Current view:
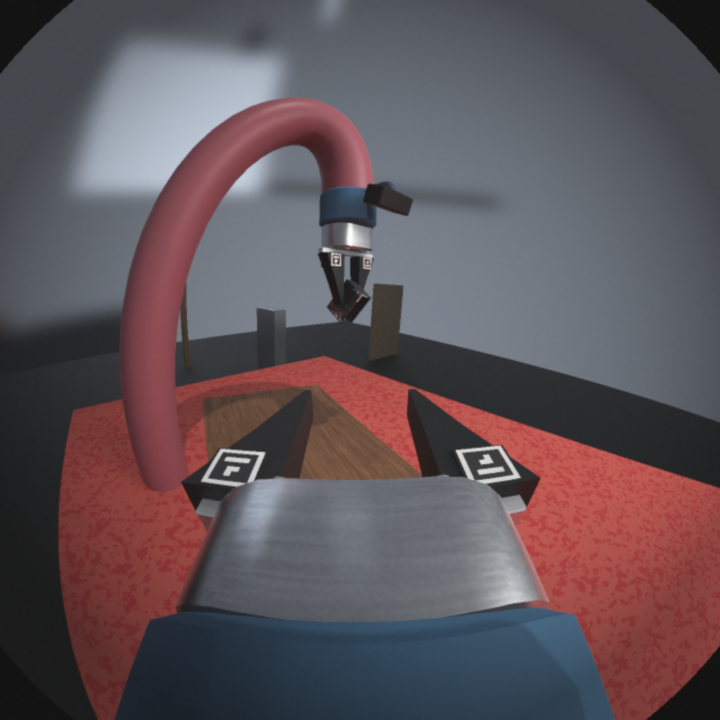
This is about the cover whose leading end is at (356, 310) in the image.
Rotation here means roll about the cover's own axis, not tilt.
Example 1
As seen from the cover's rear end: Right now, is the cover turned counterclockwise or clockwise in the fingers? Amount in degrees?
14° counterclockwise
